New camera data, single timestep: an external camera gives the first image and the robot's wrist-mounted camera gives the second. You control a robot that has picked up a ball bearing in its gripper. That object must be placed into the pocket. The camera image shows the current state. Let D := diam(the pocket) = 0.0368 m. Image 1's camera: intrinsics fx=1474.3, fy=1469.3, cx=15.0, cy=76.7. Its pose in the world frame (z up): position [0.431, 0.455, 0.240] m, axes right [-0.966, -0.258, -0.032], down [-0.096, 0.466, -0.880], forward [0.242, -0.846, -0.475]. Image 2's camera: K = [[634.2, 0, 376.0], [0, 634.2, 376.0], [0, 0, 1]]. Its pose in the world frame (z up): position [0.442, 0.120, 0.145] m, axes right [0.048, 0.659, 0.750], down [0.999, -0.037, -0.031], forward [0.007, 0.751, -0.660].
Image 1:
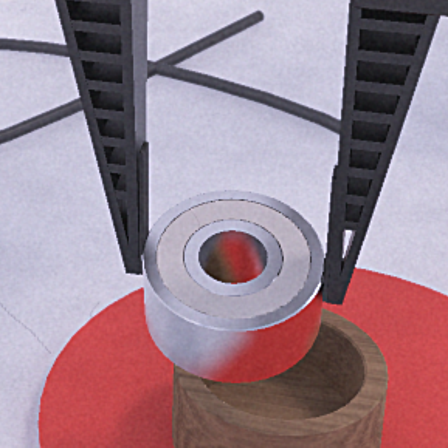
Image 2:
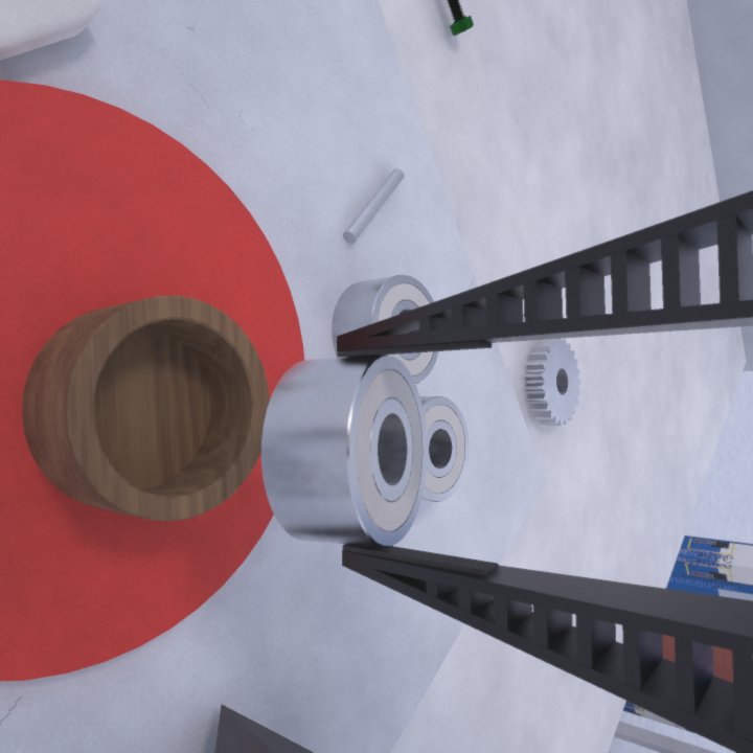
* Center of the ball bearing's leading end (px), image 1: (232, 309)
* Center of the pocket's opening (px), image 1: (279, 362)
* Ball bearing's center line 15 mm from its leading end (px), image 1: (232, 264)
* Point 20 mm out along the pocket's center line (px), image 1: (284, 288)
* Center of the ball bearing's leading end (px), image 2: (314, 449)
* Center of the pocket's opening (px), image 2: (182, 407)
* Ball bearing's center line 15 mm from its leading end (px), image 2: (382, 449)
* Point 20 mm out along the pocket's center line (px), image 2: (241, 407)
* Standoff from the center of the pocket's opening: 23.8 mm
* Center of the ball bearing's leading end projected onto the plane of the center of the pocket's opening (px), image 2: (242, 444)
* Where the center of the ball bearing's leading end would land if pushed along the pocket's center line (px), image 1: (228, 398)
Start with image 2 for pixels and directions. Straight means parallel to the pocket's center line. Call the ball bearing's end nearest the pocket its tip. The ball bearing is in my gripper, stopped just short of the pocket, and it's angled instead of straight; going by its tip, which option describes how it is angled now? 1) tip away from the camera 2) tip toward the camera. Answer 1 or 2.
2
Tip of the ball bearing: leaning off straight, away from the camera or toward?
Toward
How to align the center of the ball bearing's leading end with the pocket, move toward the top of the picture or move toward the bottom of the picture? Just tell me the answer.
Up
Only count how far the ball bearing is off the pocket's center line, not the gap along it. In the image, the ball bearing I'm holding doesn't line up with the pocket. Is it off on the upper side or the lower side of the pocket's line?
lower
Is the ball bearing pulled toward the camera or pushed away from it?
pushed
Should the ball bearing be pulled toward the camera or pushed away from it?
pulled
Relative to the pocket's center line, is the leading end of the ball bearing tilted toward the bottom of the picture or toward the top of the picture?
Down
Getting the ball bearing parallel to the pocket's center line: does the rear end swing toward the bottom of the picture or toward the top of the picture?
Down
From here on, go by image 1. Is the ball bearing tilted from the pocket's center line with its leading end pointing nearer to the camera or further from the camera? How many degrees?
Further, 16°
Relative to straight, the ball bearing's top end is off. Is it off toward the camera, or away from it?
toward
